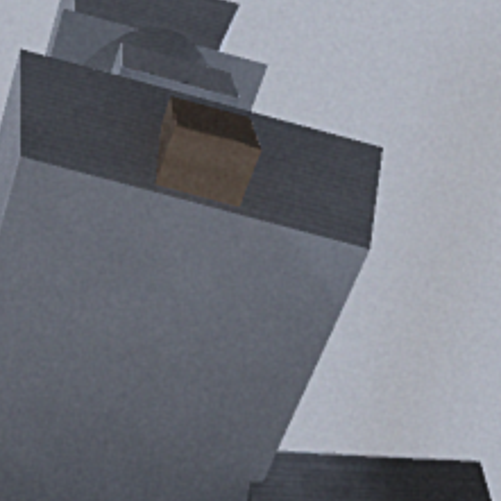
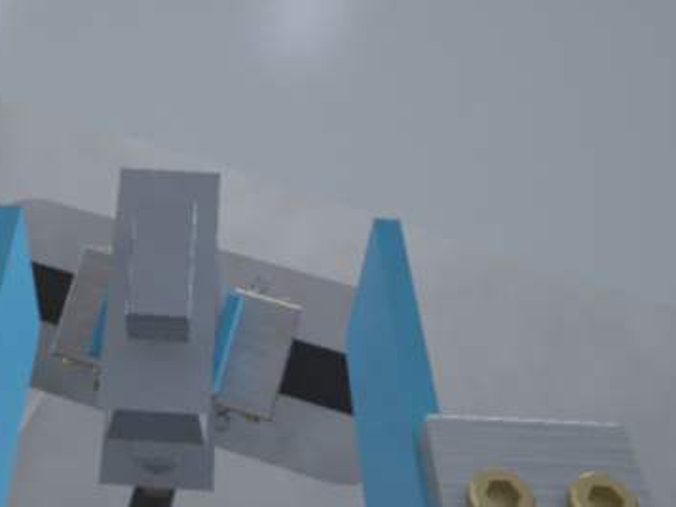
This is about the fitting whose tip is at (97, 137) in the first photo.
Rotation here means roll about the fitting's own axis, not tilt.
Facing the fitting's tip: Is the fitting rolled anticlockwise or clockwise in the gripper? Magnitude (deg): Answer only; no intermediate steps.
14 degrees anticlockwise
